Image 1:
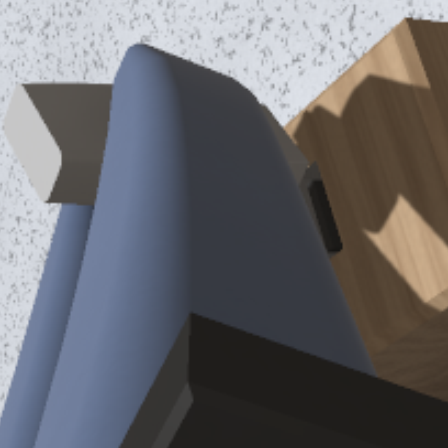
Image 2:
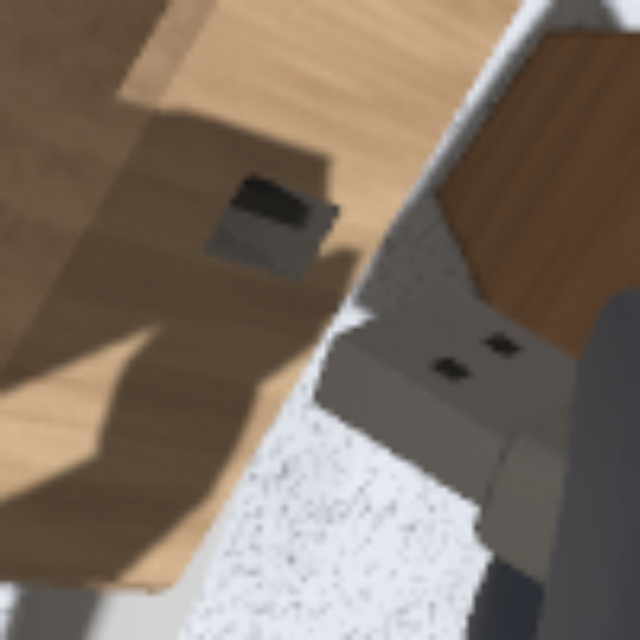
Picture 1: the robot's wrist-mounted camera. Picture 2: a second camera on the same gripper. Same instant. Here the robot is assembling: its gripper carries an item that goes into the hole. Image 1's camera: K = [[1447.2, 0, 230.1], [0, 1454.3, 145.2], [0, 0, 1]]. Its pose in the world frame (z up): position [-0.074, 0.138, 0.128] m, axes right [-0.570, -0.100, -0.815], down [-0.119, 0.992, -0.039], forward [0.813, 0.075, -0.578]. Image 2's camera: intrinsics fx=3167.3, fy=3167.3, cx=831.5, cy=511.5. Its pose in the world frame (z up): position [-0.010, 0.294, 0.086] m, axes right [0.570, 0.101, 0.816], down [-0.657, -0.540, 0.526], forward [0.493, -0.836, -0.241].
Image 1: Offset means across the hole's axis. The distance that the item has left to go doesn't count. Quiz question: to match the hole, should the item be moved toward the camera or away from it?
Toward it

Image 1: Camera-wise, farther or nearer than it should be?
Farther

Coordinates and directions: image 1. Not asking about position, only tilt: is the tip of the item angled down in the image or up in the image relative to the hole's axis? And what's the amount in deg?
Up, 1.3°

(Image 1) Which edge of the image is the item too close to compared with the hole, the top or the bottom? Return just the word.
top

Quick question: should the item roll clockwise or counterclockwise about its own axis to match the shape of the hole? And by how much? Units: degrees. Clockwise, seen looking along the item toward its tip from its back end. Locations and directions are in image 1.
Clockwise, 23.4°

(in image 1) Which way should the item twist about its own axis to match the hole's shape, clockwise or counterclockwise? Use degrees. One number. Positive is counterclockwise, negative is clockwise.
-23.4

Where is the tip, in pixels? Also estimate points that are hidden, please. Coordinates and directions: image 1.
[281, 146]

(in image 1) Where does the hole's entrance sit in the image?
[318, 212]

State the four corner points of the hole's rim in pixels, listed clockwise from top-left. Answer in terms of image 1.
[295, 177], [316, 159], [343, 248], [321, 265]

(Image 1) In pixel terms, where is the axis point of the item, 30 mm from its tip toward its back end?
[66, 142]

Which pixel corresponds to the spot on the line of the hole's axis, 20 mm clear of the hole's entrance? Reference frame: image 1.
[186, 210]

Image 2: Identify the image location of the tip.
[381, 340]

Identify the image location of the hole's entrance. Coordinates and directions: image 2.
[274, 229]

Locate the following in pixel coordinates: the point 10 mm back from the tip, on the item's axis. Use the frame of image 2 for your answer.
[527, 431]

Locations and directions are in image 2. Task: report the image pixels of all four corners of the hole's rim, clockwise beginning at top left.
[248, 172], [344, 207], [299, 282], [200, 252]

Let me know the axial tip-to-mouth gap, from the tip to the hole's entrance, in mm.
5 mm

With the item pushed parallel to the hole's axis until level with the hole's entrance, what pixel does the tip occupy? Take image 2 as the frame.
[307, 291]

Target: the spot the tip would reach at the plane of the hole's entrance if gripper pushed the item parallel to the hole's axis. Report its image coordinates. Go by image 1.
[314, 148]
